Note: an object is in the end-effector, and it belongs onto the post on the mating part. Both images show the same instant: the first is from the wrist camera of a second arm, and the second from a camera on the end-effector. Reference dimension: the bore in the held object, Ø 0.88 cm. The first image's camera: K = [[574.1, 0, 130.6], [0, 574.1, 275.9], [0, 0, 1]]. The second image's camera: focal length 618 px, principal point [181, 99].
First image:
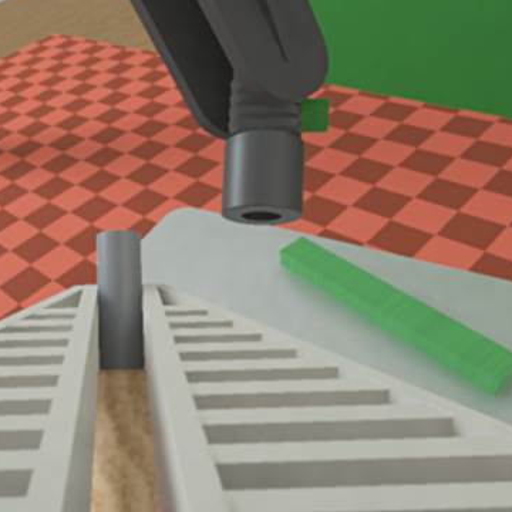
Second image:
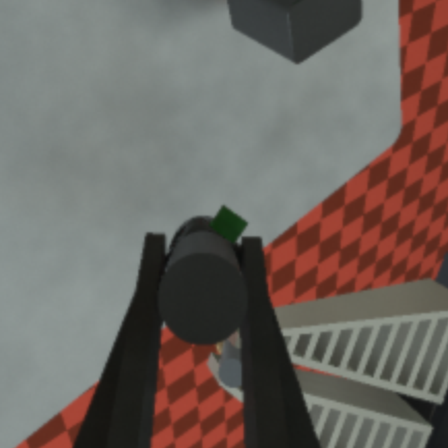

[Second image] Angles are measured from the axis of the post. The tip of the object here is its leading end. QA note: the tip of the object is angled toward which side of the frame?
Left
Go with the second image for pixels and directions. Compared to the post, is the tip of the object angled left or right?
Left.
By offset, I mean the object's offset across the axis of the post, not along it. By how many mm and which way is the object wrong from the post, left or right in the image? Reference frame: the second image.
16 mm left
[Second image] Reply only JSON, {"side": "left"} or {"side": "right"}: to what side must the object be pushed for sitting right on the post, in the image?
{"side": "right"}
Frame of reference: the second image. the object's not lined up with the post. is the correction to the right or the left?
to the right
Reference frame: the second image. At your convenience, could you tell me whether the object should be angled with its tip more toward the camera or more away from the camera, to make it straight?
Toward
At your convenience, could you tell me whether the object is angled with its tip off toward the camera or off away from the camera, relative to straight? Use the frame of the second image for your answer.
Away
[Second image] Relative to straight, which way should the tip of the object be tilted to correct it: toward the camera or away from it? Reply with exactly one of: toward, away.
toward
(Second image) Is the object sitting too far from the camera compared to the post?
No
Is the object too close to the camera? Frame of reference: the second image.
Yes.
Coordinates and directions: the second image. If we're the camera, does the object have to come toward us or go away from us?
away from us
